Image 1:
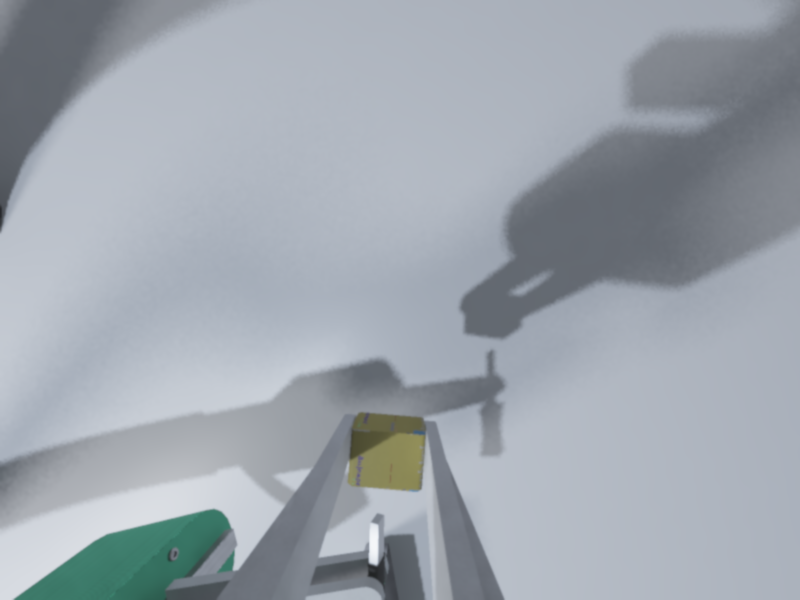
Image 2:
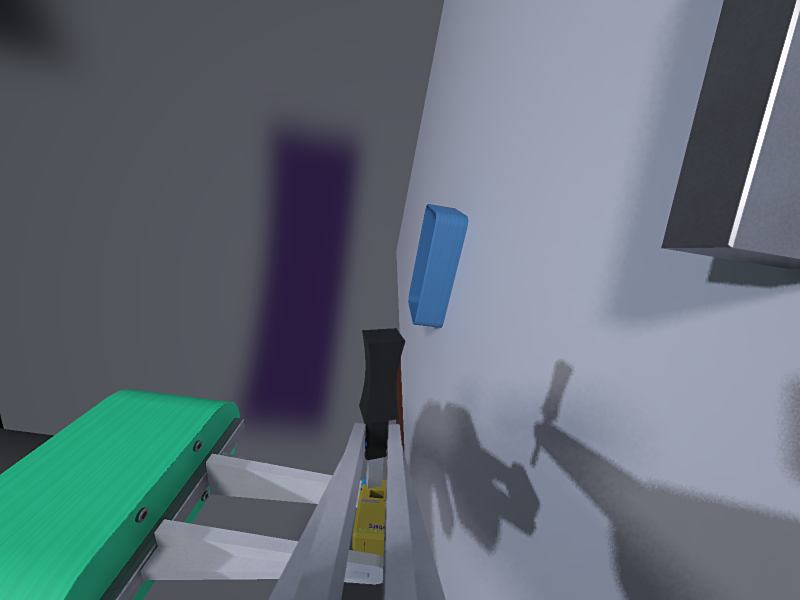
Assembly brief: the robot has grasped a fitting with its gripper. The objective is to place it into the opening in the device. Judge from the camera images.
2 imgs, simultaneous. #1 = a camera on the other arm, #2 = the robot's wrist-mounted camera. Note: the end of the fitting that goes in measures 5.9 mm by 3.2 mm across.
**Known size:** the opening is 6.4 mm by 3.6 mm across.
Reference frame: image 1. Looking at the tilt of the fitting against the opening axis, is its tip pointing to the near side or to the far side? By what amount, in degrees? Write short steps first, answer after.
Tip at [377, 518]
20 mm back along its center line: [376, 570]
If it were straight, that would be at [373, 570]
The difference has a component of 0.5 px to the far side
At about 2.21 px/mm, that's 0.5 / 2.21 = 0.2 mm
Its tail end leans asin(0.2 / 20) = 1° that way, so its tip points to the near side
Final answer: near side, 1°
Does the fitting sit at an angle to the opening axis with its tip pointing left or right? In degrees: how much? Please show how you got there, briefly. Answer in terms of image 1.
Tip at [377, 518]
20 mm back along its center line: [376, 570]
If it were straight, that would be at [373, 570]
The difference has a component of 2.9 px right
At about 2.6 px/mm, that's 2.9 / 2.6 = 1.1 mm
Its tail end leans asin(1.1 / 20) = 3° that way, so its tip points left
Final answer: left, 3°
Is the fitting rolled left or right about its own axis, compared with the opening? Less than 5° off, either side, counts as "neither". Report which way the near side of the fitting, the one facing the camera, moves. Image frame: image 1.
left
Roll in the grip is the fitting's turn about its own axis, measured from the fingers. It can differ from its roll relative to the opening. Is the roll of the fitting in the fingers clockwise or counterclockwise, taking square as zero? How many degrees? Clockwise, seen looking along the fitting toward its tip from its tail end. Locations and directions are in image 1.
counterclockwise, 17°
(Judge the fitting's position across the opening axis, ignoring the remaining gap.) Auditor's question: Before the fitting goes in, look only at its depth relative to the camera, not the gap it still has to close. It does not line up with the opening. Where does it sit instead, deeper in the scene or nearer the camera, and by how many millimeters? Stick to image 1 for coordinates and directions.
Nearer the camera, 0.9 mm
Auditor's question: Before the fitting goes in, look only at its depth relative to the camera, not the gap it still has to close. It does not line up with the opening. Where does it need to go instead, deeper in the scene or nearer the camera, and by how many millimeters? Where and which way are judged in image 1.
Deeper in the scene, 0.9 mm
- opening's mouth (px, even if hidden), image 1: [397, 480]
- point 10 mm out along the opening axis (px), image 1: [395, 506]
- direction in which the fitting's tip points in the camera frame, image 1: [0.02, -1.00, 0.00]
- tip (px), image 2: [373, 484]
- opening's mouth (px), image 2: [376, 493]
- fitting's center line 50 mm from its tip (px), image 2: [380, 381]
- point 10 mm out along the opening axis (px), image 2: [377, 478]
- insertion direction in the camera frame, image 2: [-0.06, 0.93, 0.37]
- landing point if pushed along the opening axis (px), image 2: [372, 508]
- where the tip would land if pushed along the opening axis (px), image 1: [380, 480]
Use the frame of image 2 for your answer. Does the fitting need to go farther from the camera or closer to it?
Farther from the camera, by 6.6 mm.
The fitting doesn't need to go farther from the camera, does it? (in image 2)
Yes, it does.
